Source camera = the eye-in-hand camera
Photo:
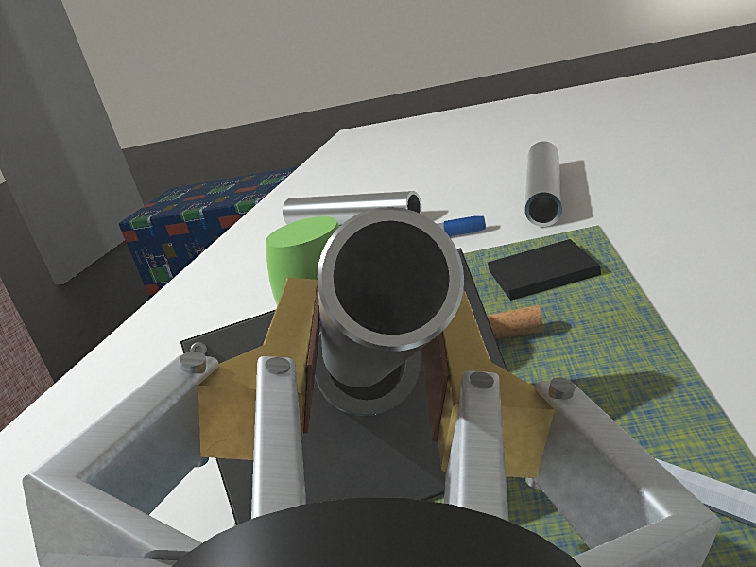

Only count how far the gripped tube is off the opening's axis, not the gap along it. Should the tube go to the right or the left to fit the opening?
It should go to the right.

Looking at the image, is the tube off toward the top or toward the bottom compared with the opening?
It's off toward the top of the image.

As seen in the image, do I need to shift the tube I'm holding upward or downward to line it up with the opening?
downward

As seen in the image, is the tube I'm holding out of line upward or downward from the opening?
upward
